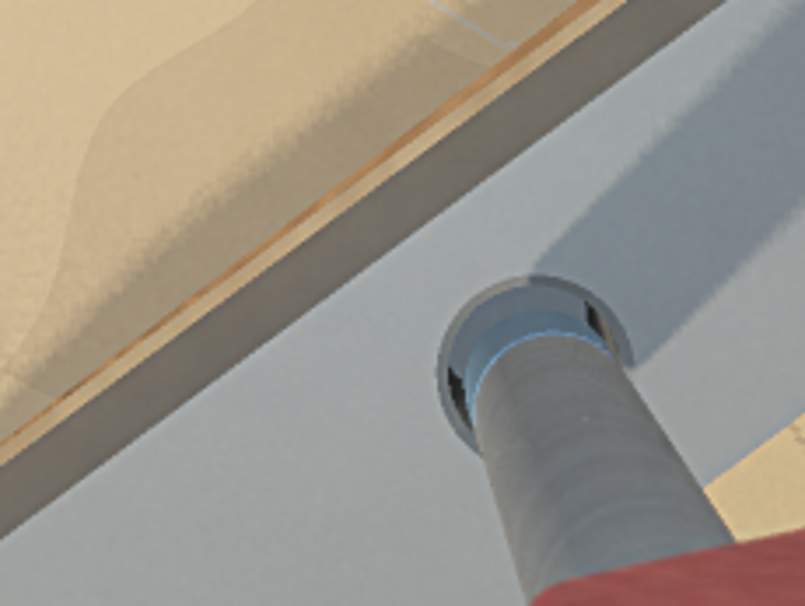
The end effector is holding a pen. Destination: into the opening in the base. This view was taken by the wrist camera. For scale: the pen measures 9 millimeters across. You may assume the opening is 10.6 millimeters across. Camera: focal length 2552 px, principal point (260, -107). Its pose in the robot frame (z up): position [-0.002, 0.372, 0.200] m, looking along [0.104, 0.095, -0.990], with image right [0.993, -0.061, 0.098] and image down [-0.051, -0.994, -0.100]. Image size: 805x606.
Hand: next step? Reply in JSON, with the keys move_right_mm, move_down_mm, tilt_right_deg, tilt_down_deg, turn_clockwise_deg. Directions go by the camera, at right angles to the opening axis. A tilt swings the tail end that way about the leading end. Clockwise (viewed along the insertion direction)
{"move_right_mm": 0.2, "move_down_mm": 0.3, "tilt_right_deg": 0, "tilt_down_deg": 0, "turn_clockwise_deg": 0}
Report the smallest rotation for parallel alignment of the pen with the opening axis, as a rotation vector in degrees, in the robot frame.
[0, 0, 0]
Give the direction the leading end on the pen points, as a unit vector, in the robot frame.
[0.13, 0.08, -0.99]
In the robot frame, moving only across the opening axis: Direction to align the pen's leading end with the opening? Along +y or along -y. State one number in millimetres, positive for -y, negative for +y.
+0.3
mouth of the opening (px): (535, 374)
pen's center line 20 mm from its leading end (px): (573, 455)
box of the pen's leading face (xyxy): [480, 324, 599, 442]
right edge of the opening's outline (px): (623, 374)
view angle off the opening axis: 11 degrees
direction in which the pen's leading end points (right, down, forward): [0.02, 0.01, 1.00]
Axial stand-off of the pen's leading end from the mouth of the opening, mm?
Can't tell exactly from nearly end-on: about 0 to 10 mm. A side view would settle it.
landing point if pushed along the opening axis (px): (533, 368)
